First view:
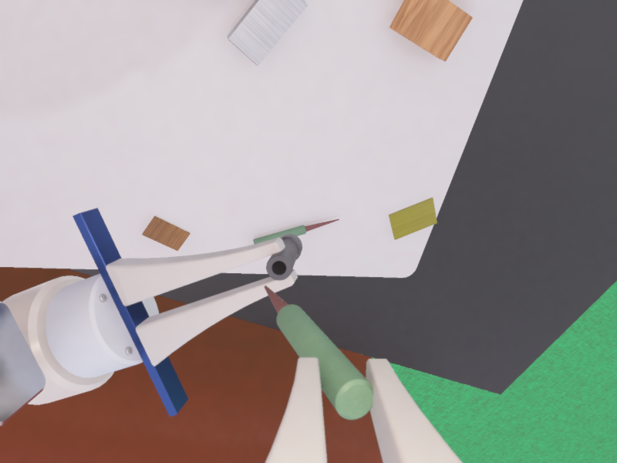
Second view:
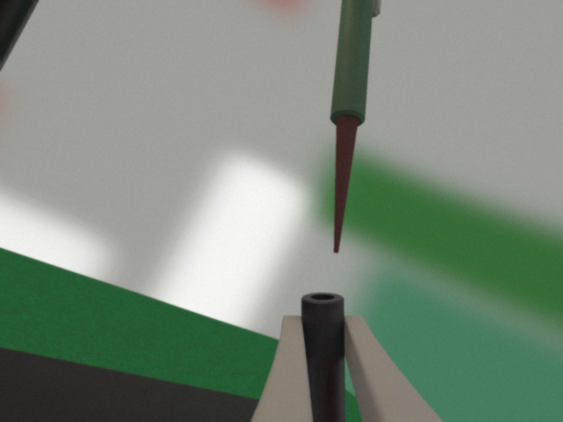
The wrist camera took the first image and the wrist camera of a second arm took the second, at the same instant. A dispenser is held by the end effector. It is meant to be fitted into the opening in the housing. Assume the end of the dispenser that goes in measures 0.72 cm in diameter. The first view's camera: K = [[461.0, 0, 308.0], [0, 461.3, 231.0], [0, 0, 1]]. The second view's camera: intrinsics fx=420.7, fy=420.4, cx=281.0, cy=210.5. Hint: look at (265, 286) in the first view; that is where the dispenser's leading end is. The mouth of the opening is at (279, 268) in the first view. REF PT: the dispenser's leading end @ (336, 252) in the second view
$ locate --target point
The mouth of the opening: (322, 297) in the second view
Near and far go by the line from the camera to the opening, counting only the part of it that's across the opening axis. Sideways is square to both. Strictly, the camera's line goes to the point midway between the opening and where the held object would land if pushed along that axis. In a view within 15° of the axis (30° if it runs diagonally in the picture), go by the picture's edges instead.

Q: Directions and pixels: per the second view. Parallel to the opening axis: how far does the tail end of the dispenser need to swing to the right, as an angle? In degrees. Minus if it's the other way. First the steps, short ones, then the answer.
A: Tip at (336, 252)
50 mm back along its center line: (348, 106)
If it were straight, that would be at (334, 82)
The difference has a component of 15.9 px to the right
At about 3.23 px/mm, that's 15.9 / 3.23 = 4.9 mm
Its tail end leans asin(4.9 / 50) = 6° that way, so its tip points to the left
=> -6
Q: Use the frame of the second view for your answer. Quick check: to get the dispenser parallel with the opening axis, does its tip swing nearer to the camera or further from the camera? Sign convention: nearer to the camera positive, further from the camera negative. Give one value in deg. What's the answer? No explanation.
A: -20
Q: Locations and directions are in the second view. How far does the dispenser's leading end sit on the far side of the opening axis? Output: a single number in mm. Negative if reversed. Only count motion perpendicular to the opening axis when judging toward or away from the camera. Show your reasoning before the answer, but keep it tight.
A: The second view: tip at (336, 252), opening at (322, 297)
The first view: tip at (265, 286), opening at (279, 268)
Let g be the gap along the axis, d the offset away from the second view's camera, and s the offset to the right in the second view
s ≈ 4.3 mm
In the second view it looks 13.0 mm out along the axis: 0.97 g + 0.23 d = 13.0
In the first view it looks -1.9 mm across the axis (right is positive): 0.75 d + 0.66 s = -1.9
Solving: g = 14.9 mm, d = -6.3 mm
=> -6.3
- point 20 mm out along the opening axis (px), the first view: (273, 278)
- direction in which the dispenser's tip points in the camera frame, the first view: [-0.31, -0.16, 0.94]
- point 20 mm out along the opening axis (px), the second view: (321, 233)
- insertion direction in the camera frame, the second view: [0.01, 1.00, 0.03]
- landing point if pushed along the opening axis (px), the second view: (336, 302)
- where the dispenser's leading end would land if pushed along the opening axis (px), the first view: (269, 278)
